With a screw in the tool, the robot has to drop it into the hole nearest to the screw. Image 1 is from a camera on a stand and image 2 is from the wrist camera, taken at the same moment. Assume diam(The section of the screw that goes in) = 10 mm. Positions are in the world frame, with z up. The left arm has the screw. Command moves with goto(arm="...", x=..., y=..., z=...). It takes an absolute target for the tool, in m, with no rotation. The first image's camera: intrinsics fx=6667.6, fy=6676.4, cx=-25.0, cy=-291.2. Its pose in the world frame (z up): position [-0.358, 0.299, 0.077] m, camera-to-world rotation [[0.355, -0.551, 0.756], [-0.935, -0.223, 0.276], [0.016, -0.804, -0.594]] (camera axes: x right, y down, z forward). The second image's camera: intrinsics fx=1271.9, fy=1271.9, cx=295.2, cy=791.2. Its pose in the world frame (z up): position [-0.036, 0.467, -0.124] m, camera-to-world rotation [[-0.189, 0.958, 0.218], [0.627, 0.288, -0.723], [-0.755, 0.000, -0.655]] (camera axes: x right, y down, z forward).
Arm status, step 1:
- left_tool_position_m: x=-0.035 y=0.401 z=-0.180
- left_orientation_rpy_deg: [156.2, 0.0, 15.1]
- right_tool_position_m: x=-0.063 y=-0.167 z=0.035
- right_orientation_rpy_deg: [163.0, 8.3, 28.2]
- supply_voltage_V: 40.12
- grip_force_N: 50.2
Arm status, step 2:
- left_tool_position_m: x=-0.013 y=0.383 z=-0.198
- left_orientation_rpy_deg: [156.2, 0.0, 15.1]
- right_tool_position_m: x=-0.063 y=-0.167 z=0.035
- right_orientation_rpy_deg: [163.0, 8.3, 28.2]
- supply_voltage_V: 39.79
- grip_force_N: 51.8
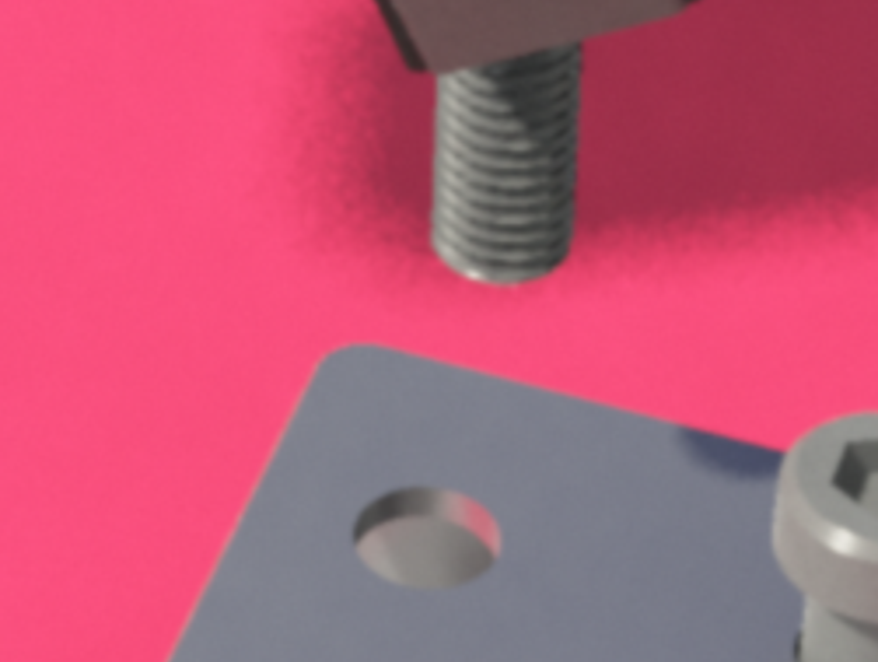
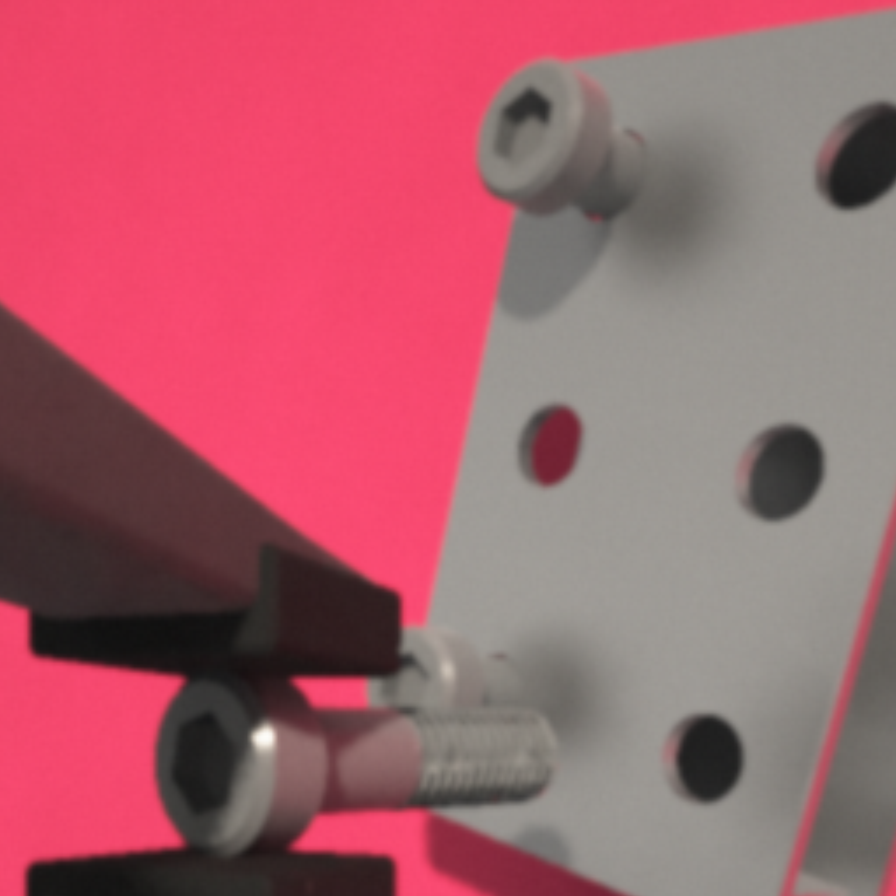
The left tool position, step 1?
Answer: x=-0.035 y=0.401 z=-0.180
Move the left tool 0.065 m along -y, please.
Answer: goto(arm="left", x=-0.013, y=0.318, z=-0.198)
